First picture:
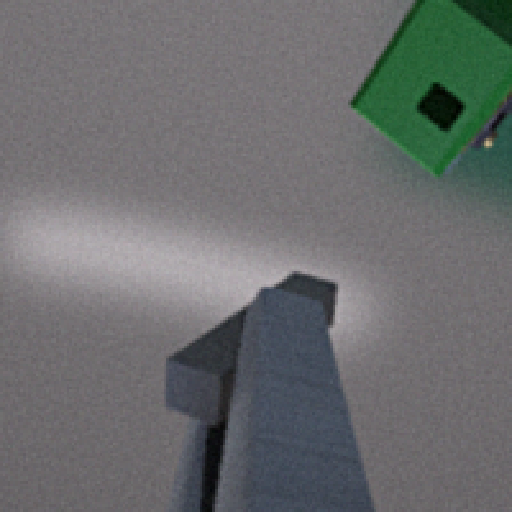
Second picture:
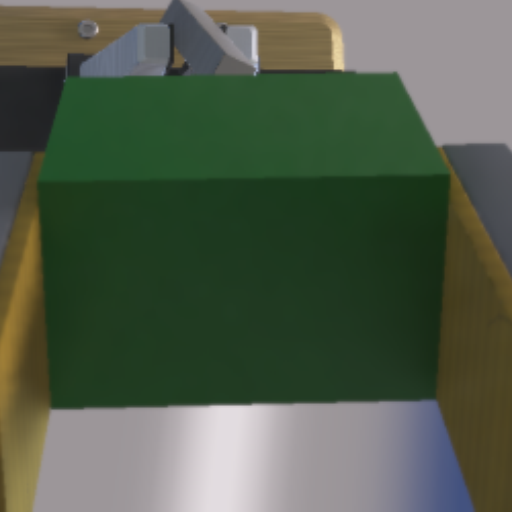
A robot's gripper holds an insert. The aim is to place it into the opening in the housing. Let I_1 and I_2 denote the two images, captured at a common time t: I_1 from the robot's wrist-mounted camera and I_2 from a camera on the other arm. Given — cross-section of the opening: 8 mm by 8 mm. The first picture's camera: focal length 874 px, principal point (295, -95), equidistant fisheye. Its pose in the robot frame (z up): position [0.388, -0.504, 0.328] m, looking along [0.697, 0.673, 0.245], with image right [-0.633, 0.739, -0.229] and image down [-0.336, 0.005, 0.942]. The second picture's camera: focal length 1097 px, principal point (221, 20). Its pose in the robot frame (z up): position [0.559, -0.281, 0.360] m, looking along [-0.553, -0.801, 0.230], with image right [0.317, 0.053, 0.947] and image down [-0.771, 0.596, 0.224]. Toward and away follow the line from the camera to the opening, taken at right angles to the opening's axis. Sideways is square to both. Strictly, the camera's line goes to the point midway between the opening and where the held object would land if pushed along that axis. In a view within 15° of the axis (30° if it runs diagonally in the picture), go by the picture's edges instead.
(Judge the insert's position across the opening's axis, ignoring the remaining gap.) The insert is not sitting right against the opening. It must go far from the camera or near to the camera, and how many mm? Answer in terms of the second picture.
Near to the camera, by 7.4 mm.

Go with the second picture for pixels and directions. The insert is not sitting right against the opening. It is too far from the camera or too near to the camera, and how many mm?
Too far from the camera, by 7.4 mm.

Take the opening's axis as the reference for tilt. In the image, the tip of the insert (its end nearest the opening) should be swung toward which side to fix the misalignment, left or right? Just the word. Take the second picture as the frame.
left

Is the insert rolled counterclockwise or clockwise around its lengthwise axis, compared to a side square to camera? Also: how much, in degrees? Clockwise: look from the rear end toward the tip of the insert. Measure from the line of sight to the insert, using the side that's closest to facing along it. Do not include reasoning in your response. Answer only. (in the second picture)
Clockwise, 22 degrees

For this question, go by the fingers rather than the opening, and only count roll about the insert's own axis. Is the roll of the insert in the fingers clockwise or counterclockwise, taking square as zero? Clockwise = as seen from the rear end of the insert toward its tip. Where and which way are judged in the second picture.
Counterclockwise

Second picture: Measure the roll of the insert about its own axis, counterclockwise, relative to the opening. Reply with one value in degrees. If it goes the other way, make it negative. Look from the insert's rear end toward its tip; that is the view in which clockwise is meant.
31

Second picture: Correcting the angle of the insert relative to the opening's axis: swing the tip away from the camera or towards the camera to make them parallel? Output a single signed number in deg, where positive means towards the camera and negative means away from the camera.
5

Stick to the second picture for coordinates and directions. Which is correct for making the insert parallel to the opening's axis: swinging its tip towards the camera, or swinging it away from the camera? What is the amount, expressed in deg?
Towards, 5 degrees

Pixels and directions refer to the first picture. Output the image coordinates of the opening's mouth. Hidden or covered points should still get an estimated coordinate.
(440, 106)

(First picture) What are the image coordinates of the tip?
(313, 298)

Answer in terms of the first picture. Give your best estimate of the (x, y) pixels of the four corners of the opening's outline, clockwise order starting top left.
(434, 79), (466, 105), (446, 133), (414, 107)

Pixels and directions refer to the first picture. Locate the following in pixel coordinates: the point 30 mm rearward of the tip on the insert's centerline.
(198, 387)

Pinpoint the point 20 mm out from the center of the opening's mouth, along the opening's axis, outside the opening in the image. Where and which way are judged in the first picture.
(394, 152)

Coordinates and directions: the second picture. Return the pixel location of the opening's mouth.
(258, 193)

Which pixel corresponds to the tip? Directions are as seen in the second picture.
(231, 78)

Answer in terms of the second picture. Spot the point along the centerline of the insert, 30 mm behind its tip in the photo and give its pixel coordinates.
(182, 20)

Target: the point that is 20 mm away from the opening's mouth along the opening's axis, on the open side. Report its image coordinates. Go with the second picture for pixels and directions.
(249, 126)

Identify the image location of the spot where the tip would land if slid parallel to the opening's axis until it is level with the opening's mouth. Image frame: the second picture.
(251, 250)

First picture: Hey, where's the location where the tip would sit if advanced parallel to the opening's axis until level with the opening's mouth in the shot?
(472, 128)

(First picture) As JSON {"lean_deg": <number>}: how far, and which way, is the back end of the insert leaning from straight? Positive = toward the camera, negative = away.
{"lean_deg": 16}

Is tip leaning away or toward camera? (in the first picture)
away
